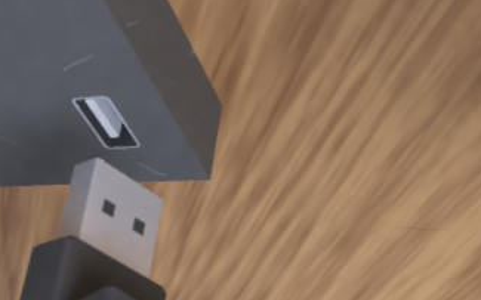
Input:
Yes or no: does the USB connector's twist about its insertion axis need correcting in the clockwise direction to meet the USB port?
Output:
Yes
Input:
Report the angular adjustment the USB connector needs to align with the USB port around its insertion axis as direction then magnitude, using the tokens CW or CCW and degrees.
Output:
CW 24
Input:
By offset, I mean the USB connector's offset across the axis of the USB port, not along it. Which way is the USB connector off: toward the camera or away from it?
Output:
Toward the camera, 9.5 mm.
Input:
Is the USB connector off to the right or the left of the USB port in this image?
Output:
The right
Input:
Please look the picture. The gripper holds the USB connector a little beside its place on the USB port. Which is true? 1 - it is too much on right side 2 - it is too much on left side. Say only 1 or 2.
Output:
1
